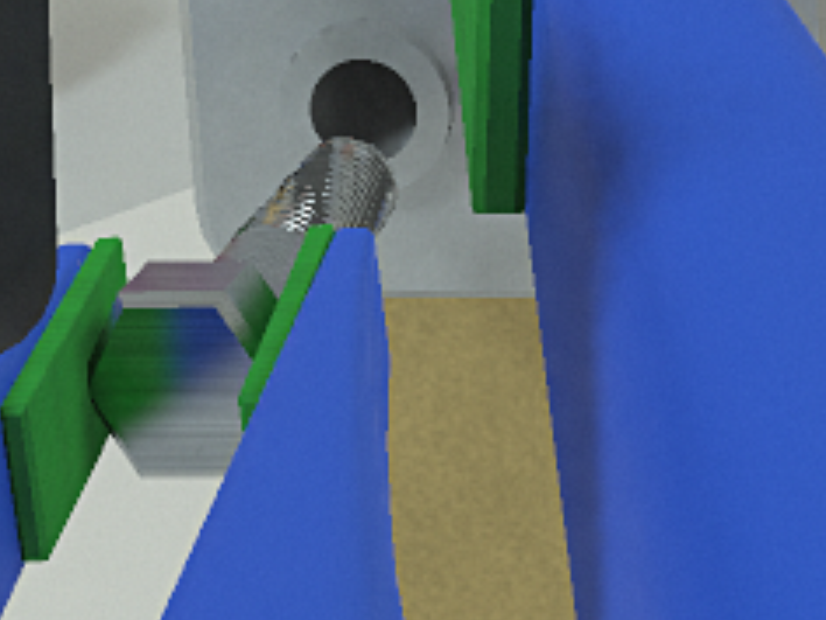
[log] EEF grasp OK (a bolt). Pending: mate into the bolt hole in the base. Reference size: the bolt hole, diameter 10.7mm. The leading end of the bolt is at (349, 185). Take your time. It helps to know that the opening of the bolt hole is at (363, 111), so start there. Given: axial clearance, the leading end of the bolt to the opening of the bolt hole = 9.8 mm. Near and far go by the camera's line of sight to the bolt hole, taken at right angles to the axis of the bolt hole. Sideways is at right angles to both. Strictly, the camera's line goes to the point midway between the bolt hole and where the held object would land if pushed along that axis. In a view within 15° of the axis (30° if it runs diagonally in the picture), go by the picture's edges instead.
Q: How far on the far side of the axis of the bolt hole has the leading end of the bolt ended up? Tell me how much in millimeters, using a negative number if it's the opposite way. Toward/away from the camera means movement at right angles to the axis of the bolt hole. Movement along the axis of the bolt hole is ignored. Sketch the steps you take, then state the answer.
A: Tip at (349, 185), bolt hole at (363, 111)
Gap along the axis ≈ 9.8 mm
Pushed straight in, it lands at (365, 151)
Its miss has a component of 34.2 px further from the camera
Scale that way ≈ 9.53 px/mm
Offset = 34.2 / 9.53 = 3.6 mm
Answer: 3.6
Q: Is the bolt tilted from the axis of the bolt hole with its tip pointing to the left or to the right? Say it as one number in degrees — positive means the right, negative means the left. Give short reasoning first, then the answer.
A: Tip at (349, 185)
50 mm back along its center line: (192, 373)
If it were straight, that would be at (246, 401)
The difference has a component of 61.7 px to the left
At about 12.38 px/mm, that's 61.7 / 12.38 = 5.0 mm
Its rear end leans asin(5.0 / 50) = 6° that way, so its tip points to the right
Answer: 6
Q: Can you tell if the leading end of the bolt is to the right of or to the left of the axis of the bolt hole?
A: Right
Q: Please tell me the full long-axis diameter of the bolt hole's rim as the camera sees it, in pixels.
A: 109
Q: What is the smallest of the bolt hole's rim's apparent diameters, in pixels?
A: 102
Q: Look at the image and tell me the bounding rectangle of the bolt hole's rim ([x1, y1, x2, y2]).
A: [309, 59, 417, 163]
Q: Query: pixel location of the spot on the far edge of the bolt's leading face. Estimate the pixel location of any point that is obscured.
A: (329, 227)
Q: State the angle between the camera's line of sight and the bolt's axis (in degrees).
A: 23
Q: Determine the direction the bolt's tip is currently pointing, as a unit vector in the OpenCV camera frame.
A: [0.28, -0.12, 0.95]
